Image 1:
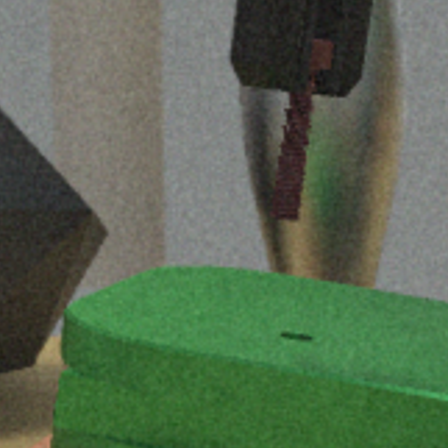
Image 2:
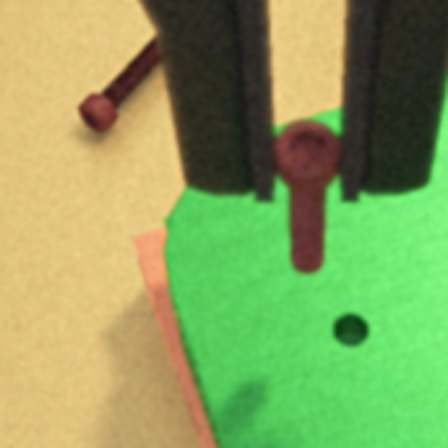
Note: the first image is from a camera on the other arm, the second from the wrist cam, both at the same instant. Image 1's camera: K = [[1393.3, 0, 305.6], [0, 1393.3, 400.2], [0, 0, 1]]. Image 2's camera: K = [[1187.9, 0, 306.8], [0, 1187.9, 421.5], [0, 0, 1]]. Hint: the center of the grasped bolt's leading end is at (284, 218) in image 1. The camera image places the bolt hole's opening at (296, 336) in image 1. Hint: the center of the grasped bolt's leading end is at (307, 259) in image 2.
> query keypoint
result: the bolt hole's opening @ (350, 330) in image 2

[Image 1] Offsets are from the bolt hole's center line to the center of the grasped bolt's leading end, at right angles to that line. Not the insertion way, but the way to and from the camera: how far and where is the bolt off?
3.0 mm too close to the camera

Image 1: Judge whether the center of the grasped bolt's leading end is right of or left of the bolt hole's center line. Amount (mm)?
left, 2.7 mm

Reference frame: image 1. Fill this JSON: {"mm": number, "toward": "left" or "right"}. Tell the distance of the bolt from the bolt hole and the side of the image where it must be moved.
{"mm": 2.7, "toward": "right"}

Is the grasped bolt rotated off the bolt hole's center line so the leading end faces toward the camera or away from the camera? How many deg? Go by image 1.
0°
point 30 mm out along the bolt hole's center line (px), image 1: (340, 25)
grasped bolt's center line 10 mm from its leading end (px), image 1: (299, 111)
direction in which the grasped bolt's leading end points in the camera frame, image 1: [-0.14, 0.96, 0.24]
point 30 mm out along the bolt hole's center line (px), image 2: (366, 143)
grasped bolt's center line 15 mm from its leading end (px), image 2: (307, 158)
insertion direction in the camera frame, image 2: [0.00, 0.34, 0.94]
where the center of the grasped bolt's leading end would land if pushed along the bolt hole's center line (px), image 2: (307, 320)
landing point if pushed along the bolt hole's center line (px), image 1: (268, 338)

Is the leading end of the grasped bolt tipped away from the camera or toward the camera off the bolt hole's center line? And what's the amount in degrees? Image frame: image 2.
0°

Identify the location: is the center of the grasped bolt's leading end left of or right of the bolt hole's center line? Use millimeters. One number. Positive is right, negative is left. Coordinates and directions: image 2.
-4.0

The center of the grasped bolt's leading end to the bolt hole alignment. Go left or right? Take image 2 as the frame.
right
